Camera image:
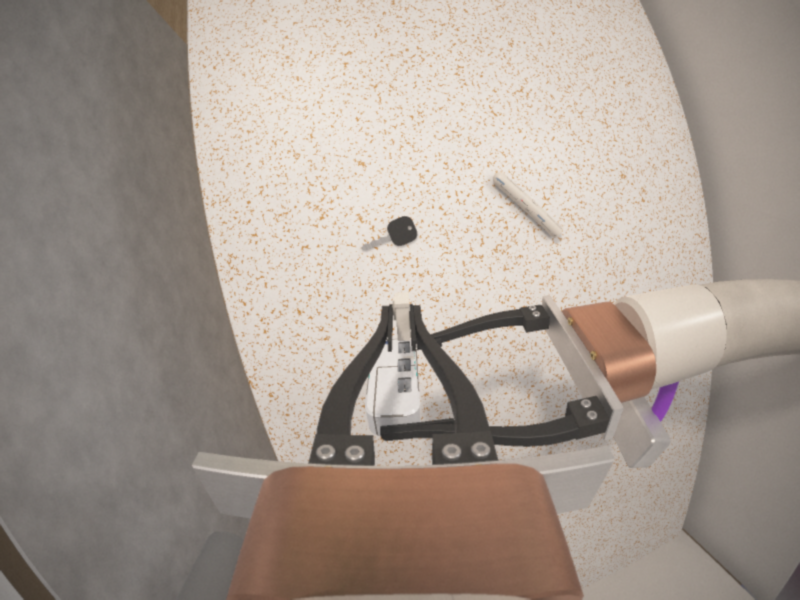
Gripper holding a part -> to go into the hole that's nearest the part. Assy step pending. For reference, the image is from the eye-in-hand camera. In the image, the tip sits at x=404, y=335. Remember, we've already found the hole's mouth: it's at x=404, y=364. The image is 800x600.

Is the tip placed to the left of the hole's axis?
no

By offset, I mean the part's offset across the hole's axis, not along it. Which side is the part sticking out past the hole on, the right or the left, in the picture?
right

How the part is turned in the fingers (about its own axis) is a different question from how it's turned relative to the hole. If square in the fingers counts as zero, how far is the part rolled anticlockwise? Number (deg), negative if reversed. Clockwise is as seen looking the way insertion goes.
0

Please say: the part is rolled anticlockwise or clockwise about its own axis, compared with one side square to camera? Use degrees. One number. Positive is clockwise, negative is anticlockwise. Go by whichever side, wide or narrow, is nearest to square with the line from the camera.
1

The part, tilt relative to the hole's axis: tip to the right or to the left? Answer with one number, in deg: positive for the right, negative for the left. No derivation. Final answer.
-1

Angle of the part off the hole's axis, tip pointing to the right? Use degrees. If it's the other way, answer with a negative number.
-1

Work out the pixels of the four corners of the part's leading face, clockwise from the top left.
x=397, y=330, x=410, y=329, x=410, y=340, x=397, y=341

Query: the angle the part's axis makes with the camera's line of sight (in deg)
58°

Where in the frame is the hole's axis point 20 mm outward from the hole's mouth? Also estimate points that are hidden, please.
x=401, y=335

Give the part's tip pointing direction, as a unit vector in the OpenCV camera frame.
[0.06, 0.90, 0.44]

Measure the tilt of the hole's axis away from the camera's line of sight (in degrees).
51°

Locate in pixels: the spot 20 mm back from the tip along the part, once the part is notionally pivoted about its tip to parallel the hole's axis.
x=401, y=302

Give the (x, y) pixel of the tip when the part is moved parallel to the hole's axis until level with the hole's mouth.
x=406, y=365

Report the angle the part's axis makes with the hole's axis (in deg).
3°
